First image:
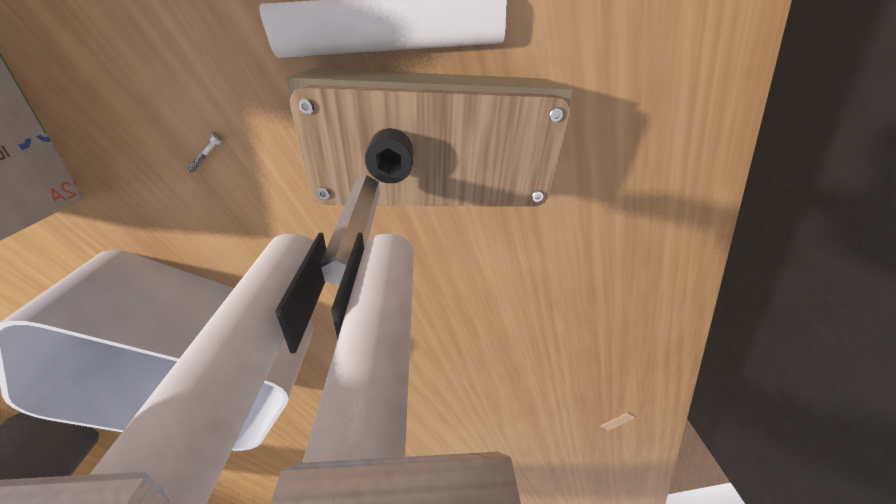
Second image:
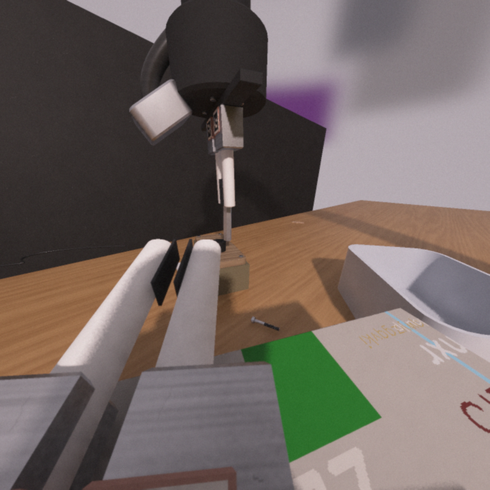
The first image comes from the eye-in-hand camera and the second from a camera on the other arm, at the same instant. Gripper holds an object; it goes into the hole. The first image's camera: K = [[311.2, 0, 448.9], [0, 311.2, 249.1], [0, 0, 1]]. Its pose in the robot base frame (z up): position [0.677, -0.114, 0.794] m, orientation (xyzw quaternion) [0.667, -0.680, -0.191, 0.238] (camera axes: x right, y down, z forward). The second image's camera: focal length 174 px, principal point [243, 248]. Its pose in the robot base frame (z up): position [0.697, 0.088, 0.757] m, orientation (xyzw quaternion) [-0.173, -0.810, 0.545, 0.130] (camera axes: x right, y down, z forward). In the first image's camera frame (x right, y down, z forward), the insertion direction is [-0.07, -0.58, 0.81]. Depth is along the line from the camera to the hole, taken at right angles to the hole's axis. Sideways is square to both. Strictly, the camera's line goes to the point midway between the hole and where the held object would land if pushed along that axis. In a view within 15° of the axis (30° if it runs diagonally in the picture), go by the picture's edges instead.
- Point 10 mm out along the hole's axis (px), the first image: [386, 172]
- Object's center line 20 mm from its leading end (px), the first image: [358, 214]
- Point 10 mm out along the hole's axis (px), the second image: [218, 232]

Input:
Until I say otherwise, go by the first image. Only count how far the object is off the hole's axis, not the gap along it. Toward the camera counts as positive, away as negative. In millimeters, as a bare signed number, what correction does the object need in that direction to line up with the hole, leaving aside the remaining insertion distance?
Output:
10

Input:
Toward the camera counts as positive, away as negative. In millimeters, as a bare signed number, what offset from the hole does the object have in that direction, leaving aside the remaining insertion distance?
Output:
-10
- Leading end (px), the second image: [227, 240]
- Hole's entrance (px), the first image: [388, 161]

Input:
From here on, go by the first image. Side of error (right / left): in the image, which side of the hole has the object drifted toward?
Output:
Left

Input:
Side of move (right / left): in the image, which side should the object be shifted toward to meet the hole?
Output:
Right

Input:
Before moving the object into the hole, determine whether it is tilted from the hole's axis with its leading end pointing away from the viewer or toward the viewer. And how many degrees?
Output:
Toward, 1°
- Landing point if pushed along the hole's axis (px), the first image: [369, 183]
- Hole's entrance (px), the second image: [219, 240]

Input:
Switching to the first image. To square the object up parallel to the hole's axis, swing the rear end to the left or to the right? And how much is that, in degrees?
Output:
0°
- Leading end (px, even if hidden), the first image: [368, 186]
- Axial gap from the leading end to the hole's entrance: 2 mm
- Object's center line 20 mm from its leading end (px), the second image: [227, 223]
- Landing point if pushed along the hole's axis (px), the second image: [227, 242]

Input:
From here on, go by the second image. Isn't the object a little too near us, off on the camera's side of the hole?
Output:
Yes
